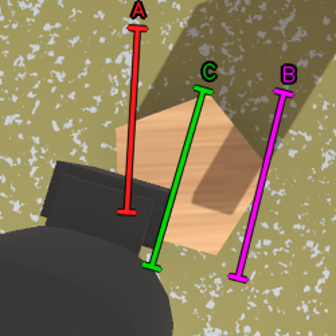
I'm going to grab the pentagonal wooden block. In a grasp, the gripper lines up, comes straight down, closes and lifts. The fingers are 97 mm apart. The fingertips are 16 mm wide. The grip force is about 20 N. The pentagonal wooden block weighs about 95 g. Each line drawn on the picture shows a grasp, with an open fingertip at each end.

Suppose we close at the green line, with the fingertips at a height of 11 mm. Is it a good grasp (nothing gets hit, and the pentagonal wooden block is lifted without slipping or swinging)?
Yes
